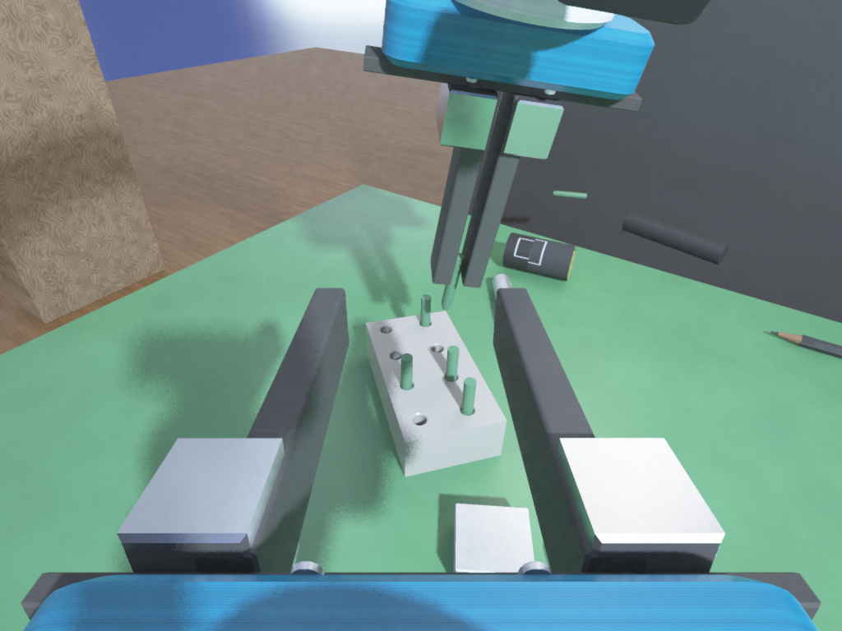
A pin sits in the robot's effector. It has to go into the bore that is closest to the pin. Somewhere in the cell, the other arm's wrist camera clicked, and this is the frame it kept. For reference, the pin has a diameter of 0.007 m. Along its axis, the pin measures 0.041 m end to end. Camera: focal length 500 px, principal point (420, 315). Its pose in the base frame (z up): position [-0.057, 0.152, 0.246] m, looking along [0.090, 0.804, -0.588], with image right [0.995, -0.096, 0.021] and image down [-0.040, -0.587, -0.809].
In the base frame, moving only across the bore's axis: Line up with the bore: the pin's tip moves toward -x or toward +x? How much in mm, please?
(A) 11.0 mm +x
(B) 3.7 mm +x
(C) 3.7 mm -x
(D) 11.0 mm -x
C

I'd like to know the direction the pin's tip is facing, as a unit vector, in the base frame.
[-0.12, 0.13, -0.98]

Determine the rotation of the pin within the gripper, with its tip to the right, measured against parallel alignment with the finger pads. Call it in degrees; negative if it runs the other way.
0

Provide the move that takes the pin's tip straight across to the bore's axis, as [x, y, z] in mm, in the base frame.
[-3.7, 0.6, 0.0]

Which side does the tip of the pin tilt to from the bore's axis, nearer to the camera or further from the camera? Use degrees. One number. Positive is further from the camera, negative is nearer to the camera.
6

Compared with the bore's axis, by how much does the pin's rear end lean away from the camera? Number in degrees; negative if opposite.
-6

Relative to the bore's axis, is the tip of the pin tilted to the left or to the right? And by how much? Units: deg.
left, 8°

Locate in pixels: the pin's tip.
(445, 307)

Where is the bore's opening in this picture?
(437, 348)

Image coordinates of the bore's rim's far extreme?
(437, 344)

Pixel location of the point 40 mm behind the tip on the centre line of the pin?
(458, 256)

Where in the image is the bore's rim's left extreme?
(431, 347)

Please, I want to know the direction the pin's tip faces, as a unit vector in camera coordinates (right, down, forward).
[-0.15, 0.73, 0.67]

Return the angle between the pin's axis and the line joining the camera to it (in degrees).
49°

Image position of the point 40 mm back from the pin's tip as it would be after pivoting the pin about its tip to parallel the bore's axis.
(448, 251)

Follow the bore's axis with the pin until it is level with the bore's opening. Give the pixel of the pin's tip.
(443, 348)
